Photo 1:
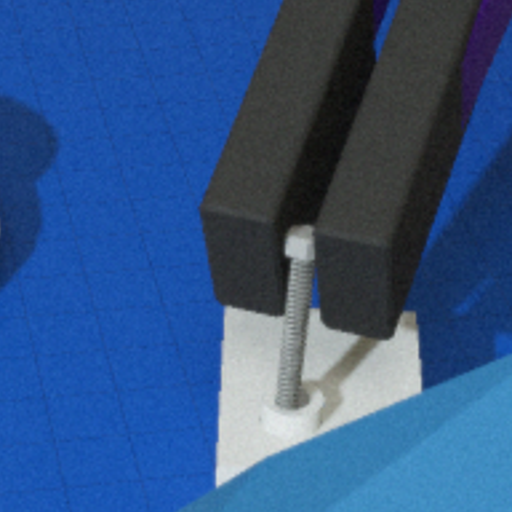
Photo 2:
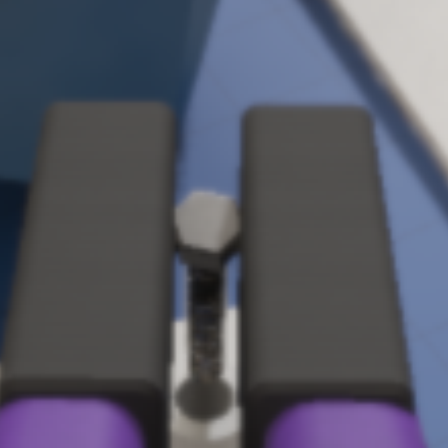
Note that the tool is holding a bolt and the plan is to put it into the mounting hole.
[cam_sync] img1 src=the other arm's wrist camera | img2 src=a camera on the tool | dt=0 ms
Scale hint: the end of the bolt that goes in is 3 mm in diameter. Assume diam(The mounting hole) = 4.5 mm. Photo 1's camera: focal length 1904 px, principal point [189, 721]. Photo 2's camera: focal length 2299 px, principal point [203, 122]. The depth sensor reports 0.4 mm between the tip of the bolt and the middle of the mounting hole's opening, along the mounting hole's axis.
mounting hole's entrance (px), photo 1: [292, 398]
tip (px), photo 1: [286, 406]
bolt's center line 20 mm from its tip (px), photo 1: [305, 246]
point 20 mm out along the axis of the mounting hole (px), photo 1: [303, 252]
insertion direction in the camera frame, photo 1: [-0.02, 0.71, 0.71]
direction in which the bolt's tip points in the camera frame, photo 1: [-0.08, 0.81, 0.57]
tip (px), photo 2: [205, 366]
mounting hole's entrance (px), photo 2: [204, 397]
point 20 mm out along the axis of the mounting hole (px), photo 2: [206, 222]
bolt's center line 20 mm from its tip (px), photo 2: [207, 233]
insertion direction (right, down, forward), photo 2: [-0.01, 0.68, 0.73]
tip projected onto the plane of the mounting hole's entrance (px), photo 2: [205, 370]
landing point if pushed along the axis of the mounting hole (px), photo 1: [285, 409]

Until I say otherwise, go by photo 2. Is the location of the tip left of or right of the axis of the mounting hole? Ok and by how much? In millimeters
right, 0.1 mm

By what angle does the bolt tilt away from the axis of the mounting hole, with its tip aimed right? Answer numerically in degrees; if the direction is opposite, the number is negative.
0

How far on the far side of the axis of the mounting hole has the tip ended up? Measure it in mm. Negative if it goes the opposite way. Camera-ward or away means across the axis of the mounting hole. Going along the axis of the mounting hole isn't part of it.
2.5

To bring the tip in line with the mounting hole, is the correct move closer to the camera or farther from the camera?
closer

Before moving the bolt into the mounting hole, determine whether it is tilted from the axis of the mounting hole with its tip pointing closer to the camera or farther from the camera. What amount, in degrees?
farther, 10°

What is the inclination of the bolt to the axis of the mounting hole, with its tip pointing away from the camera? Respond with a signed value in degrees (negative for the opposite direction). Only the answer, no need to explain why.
10

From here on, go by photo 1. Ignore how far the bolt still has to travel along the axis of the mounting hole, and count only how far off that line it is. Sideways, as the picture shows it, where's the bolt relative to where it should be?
Too far left

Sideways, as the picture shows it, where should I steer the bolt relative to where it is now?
Further right
